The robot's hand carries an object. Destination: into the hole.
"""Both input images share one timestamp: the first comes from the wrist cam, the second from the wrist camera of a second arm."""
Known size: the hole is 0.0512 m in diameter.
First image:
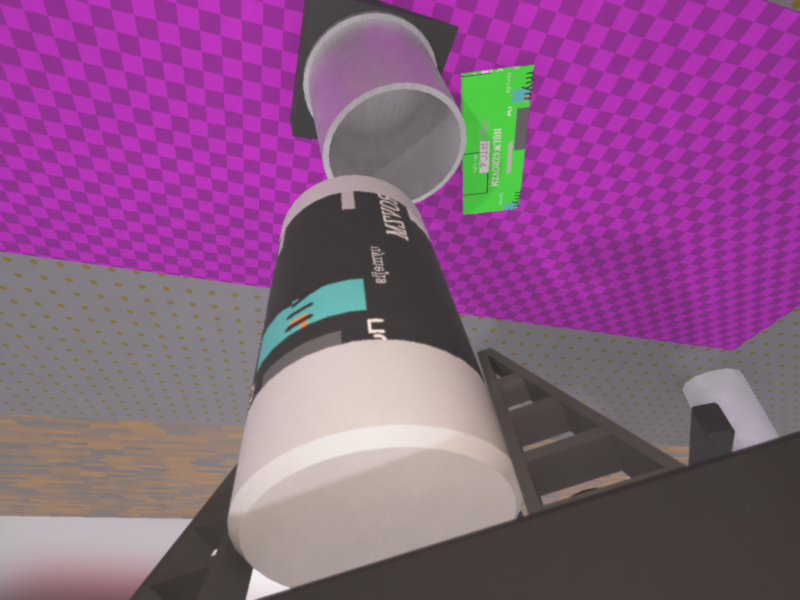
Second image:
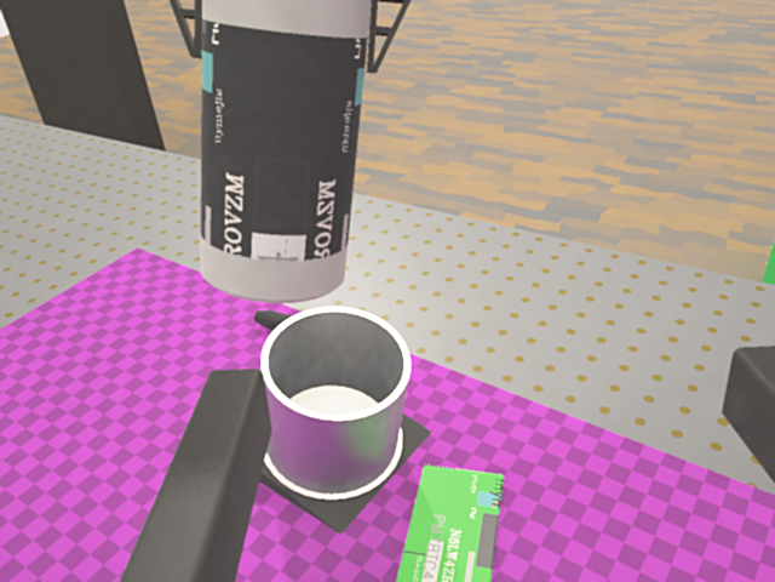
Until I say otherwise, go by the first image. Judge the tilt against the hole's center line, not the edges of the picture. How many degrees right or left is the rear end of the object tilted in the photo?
2° left.
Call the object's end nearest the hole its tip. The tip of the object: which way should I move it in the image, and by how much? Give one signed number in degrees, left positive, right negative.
2°
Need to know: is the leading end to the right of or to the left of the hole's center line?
left
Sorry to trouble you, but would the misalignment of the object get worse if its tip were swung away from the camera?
Yes
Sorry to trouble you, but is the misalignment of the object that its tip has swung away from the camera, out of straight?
Yes
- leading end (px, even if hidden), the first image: (354, 242)
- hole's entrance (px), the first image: (396, 154)
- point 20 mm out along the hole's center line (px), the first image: (408, 188)
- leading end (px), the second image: (273, 276)
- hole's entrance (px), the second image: (336, 359)
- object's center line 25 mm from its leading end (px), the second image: (277, 204)
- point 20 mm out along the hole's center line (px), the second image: (338, 321)
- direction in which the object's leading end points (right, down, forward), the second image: [-0.11, 0.91, 0.39]
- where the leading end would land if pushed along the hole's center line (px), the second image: (275, 349)
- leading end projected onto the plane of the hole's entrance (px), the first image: (338, 173)
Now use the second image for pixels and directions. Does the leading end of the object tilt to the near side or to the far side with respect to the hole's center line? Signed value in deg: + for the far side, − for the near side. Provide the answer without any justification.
-19
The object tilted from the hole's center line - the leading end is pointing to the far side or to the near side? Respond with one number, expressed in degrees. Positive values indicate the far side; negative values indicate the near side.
-19
